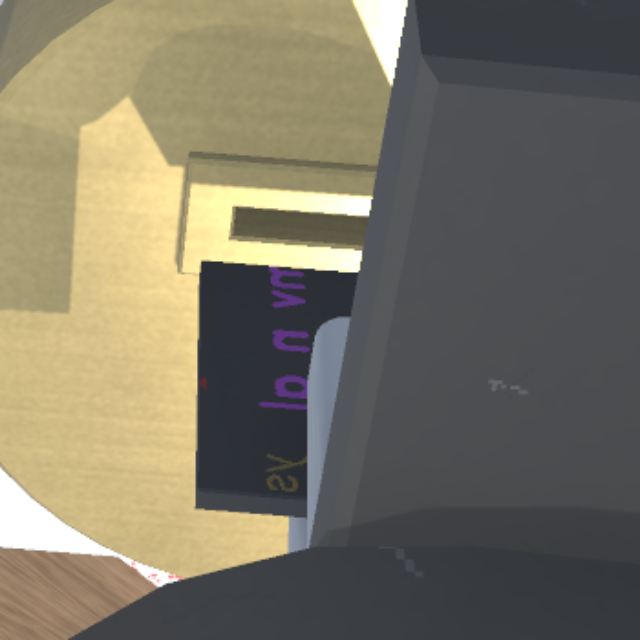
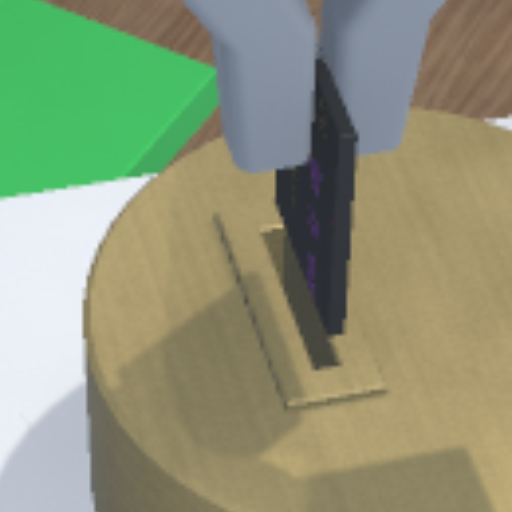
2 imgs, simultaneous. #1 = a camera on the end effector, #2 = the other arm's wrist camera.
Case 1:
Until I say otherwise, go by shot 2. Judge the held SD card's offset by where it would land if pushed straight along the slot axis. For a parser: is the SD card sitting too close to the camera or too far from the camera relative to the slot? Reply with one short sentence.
It is too close to the camera.
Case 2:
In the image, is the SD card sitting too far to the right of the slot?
Yes
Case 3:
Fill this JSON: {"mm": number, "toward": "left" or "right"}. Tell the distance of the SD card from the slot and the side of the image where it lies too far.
{"mm": 1, "toward": "right"}
